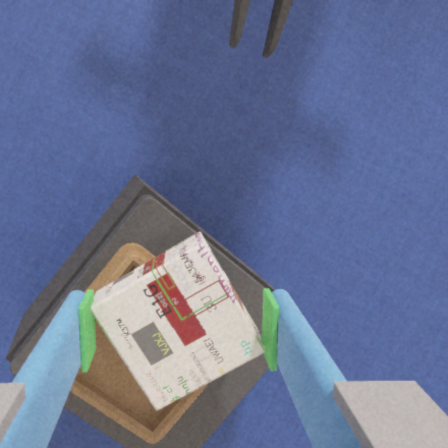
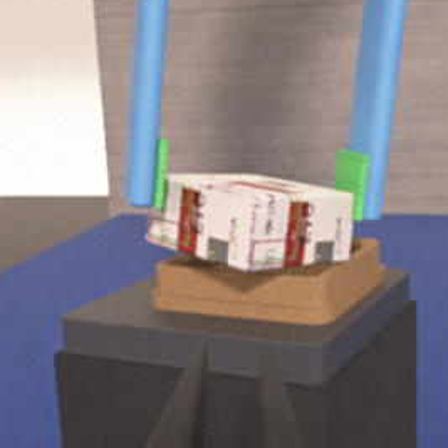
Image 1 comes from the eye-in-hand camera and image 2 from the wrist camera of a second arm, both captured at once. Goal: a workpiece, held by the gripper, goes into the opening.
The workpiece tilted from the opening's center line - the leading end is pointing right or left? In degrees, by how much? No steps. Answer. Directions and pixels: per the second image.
7.7 degrees left
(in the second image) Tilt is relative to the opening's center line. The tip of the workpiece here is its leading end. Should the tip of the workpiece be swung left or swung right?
It should be swung right.
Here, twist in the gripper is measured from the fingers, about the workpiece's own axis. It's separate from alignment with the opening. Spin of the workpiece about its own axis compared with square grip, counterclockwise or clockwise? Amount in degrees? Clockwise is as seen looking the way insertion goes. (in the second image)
30.3 degrees counterclockwise
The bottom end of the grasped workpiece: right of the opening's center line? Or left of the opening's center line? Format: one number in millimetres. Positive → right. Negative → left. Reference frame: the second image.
-7.9
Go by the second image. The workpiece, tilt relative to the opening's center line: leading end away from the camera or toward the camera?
Toward
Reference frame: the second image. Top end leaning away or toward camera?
away
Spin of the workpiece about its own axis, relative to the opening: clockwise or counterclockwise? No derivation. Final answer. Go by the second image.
Clockwise
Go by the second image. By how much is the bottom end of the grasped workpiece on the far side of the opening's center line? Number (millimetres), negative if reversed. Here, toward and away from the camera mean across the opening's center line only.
-21.3
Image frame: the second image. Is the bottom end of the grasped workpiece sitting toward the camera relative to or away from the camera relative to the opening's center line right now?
Toward
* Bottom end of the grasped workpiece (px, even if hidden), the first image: (178, 310)
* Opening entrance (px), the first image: (144, 353)
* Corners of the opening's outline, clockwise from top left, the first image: (134, 266), (232, 341), (153, 434), (52, 366)
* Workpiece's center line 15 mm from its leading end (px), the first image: (178, 324)
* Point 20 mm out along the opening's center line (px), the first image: (148, 375)
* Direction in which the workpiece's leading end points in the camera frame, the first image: [0.00, -0.23, 0.97]
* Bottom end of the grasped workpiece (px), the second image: (247, 252)
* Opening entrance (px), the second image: (271, 252)
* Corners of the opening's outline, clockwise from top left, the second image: (169, 263), (238, 233), (366, 241), (313, 274)
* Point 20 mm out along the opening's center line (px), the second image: (269, 192)
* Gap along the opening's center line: 5.0 mm
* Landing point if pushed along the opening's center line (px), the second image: (247, 267)
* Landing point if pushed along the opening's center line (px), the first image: (176, 306)
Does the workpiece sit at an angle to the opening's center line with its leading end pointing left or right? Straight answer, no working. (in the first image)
Right
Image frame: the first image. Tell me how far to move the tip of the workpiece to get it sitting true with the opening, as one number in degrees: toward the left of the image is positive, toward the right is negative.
7.8°
